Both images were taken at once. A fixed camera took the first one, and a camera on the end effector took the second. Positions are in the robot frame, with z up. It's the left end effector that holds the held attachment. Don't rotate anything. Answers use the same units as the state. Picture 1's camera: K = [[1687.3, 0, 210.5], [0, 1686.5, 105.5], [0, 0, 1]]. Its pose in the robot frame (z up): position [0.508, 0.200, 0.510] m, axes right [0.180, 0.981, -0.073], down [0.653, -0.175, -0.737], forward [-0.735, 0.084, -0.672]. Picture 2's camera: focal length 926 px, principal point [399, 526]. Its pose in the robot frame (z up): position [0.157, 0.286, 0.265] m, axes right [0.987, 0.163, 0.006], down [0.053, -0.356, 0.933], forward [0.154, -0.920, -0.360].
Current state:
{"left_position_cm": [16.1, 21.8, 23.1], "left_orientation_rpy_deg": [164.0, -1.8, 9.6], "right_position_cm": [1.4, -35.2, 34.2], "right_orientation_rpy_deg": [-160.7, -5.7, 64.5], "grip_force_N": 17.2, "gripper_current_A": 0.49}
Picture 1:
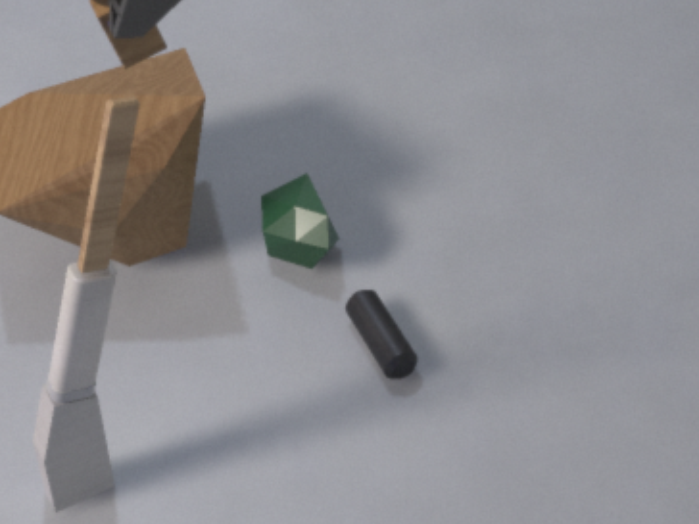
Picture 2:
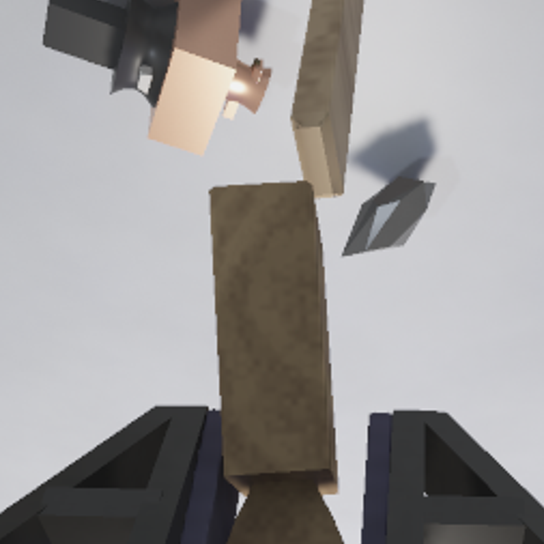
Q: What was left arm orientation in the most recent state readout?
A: [164.0, -1.8, 9.6]
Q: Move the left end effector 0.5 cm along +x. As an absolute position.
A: [16.6, 21.8, 23.1]
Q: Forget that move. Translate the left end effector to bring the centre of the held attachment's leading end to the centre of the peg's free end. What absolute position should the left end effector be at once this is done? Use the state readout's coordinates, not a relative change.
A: [16.5, 21.1, 21.8]
